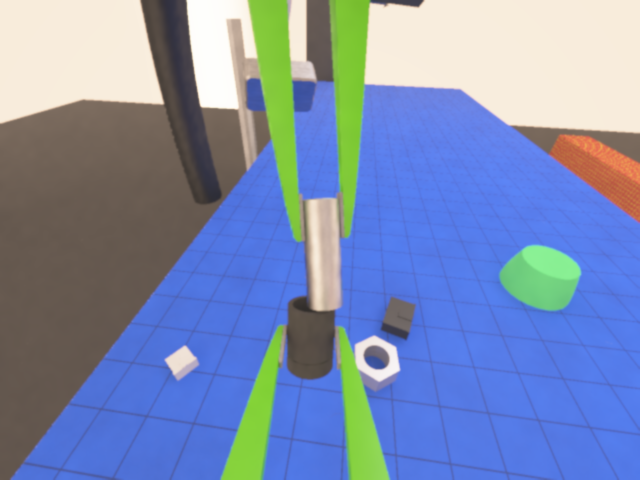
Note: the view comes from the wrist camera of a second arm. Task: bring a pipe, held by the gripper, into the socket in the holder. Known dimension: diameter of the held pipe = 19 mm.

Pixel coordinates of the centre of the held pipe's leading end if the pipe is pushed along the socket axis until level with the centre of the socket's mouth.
(325, 306)

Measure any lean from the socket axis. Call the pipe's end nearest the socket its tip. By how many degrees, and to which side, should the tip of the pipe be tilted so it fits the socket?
5.2° to the left

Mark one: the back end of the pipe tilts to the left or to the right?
left

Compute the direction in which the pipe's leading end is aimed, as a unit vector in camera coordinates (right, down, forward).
[0.05, 0.99, 0.11]

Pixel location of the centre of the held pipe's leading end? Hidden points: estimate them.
(325, 304)

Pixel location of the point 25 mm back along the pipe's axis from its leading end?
(322, 257)

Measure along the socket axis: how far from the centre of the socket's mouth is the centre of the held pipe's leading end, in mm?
1 mm

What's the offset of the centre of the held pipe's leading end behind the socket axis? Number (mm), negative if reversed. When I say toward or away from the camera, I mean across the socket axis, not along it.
-2

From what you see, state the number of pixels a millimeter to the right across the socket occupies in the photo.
1.9

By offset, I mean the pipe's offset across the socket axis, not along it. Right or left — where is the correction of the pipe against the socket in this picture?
Left

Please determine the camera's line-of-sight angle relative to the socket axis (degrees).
66.5°

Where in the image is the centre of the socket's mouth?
(311, 304)

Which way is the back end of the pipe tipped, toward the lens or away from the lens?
Away from the lens

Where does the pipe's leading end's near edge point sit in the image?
(325, 310)

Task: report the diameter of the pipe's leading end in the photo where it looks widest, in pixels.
36 px

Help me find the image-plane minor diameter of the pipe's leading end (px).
12 px
